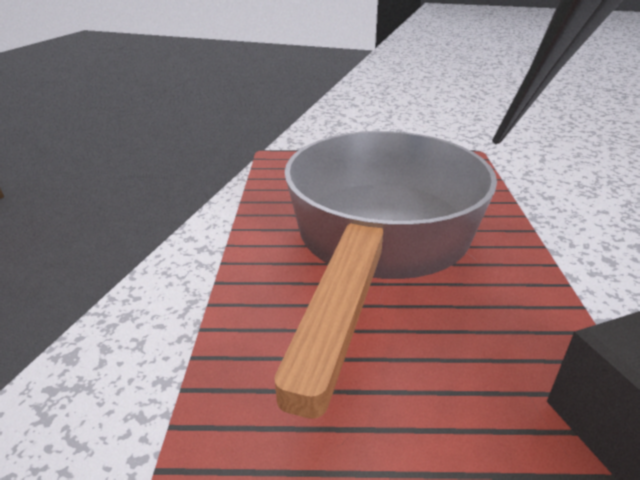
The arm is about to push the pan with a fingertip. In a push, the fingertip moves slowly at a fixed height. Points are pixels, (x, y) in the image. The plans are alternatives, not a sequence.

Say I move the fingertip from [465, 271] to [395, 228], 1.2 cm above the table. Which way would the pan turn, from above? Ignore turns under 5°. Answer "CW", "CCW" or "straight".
straight

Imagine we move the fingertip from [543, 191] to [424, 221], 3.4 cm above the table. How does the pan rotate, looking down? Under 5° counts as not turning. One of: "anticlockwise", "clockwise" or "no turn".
clockwise

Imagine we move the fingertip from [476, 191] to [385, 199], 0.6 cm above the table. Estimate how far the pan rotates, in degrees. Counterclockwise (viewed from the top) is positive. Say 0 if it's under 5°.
13

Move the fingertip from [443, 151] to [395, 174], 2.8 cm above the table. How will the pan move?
It slides, and turns counterclockwise by about 5° (seen from above).

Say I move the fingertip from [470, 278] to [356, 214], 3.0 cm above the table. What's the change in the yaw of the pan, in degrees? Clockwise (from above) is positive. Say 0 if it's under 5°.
22

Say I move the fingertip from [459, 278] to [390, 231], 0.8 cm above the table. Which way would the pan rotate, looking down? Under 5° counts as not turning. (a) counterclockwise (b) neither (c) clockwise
b
